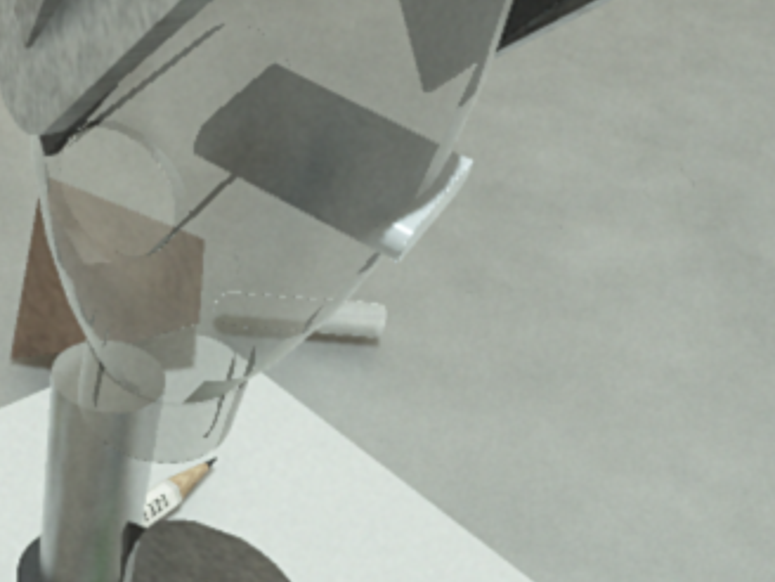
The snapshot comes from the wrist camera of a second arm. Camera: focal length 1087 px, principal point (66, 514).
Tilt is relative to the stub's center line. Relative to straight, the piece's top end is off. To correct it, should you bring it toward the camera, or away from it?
away
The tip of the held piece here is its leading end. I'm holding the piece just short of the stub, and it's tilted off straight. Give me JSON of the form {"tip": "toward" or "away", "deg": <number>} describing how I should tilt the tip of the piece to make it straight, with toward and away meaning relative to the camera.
{"tip": "toward", "deg": 9}
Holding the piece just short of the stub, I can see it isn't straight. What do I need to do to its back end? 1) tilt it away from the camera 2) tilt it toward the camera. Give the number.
1
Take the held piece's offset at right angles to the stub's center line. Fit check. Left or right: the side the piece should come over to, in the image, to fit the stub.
Left
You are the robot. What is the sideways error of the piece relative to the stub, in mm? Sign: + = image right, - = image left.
+6.3 mm
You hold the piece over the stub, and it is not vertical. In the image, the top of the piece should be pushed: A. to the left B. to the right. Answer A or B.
A
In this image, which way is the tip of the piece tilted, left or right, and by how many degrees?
Left, 4 degrees
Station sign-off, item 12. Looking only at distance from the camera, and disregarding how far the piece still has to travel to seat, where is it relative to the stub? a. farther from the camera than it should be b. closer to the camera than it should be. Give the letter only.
b
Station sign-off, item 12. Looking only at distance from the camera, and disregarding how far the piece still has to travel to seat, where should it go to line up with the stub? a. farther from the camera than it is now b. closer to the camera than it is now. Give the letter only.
a
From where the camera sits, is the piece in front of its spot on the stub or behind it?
in front
